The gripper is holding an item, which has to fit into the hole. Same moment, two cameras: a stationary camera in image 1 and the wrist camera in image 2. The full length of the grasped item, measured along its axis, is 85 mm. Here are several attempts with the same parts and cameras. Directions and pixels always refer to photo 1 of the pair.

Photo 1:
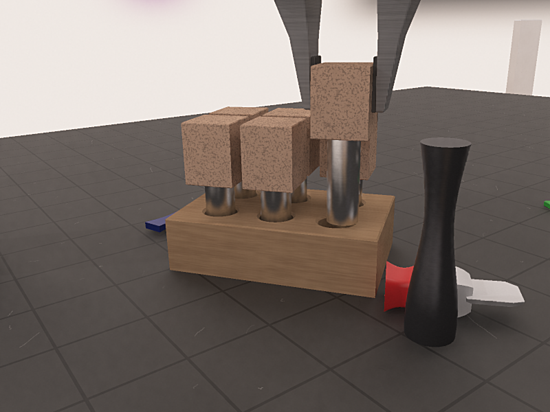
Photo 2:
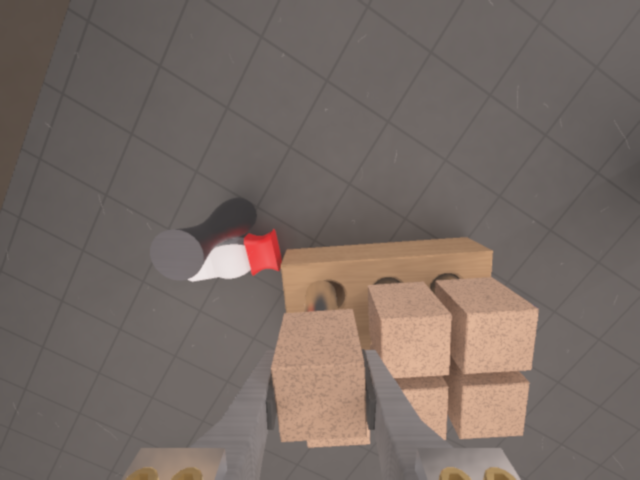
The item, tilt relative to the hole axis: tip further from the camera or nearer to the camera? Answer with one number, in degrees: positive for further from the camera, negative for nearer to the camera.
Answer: 0

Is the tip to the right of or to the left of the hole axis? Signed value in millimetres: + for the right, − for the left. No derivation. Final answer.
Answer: 3.8

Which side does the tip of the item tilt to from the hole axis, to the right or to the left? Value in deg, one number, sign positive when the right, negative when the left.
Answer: 0

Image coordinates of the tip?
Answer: [342, 223]

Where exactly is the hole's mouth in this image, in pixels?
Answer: [335, 221]

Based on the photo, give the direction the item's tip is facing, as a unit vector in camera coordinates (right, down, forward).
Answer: [0.02, 0.95, 0.32]

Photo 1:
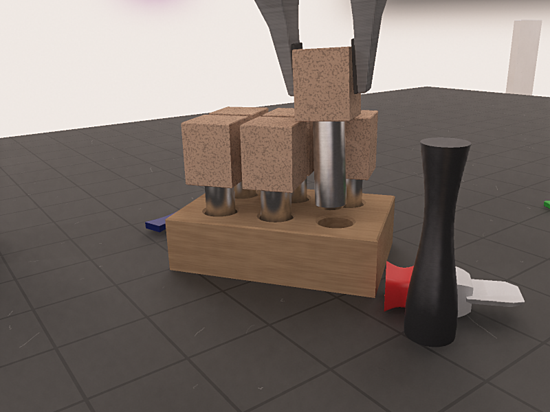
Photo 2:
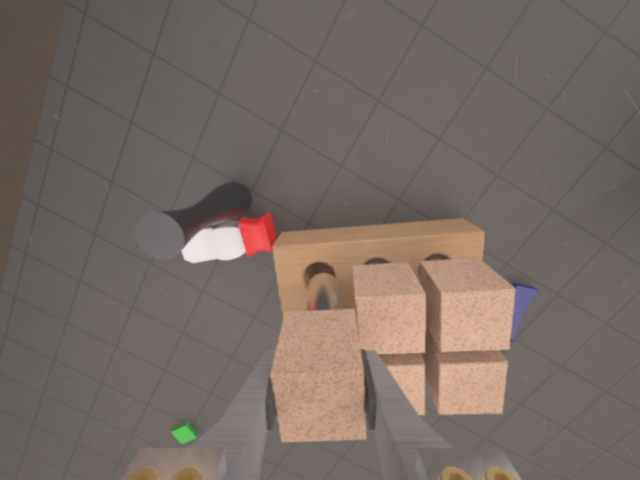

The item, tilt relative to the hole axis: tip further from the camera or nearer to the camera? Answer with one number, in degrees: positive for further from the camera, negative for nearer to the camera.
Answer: -2

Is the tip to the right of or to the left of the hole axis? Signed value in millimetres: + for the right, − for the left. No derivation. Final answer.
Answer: -2.7

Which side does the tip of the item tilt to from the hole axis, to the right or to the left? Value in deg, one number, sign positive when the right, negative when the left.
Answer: 2

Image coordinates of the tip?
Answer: [330, 206]

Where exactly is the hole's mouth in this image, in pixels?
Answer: [335, 221]

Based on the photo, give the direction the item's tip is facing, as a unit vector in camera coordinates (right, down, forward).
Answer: [0.05, 0.96, 0.28]

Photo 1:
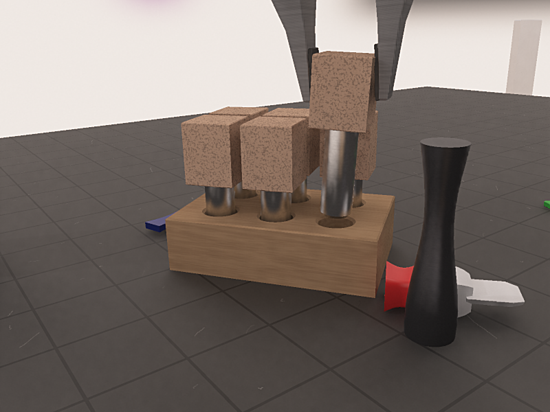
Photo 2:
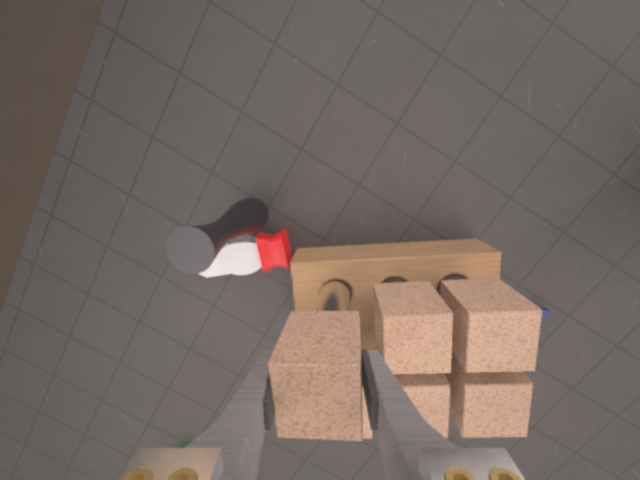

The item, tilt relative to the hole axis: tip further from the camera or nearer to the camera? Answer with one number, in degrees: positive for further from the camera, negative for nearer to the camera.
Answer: 1

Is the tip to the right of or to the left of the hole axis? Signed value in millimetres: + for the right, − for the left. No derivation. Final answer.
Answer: 0.0

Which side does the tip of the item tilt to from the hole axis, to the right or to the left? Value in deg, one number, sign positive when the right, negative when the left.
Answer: -3

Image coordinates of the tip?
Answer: [335, 214]

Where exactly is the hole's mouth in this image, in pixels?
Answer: [335, 221]

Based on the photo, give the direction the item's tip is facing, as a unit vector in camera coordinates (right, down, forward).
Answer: [-0.03, 0.94, 0.35]

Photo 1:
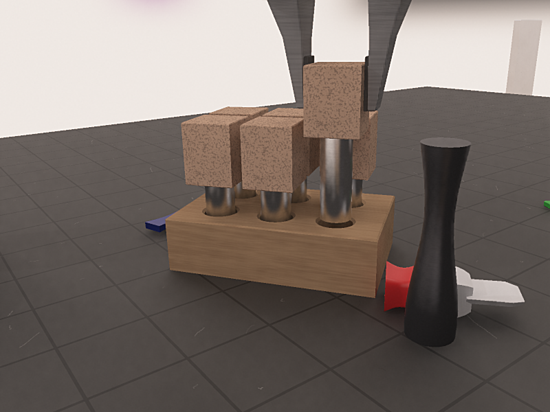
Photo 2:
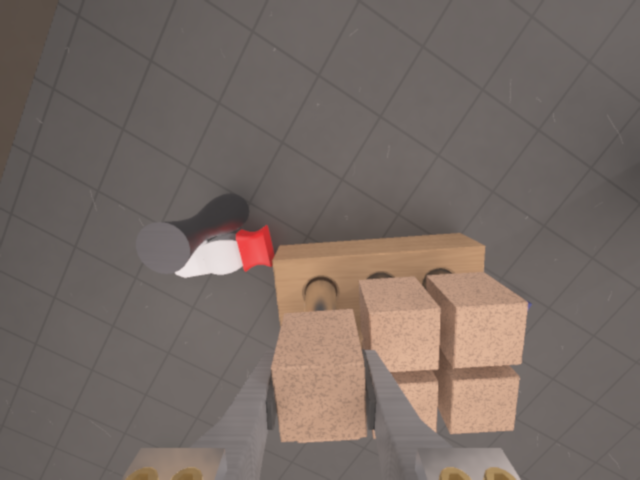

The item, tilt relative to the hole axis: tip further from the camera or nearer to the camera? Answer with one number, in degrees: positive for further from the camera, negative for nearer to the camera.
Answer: 0

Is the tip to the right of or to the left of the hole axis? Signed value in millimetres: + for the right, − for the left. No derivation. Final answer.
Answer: 0.0

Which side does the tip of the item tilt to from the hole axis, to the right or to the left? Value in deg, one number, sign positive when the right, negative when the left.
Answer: 0

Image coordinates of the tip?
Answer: [335, 220]

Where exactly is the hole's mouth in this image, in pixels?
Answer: [335, 221]

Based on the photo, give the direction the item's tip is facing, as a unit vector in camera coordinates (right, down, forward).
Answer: [0.02, 0.95, 0.32]
